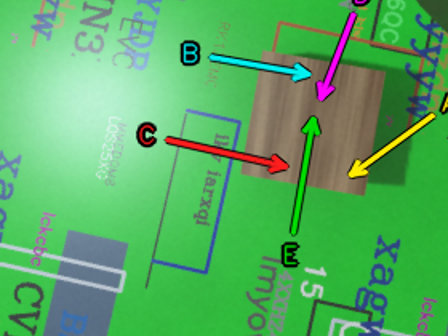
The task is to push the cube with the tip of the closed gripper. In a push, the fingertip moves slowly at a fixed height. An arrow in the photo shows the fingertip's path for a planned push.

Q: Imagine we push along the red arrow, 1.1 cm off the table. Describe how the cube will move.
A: It slides, and turns counterclockwise by about 30° (seen from above).
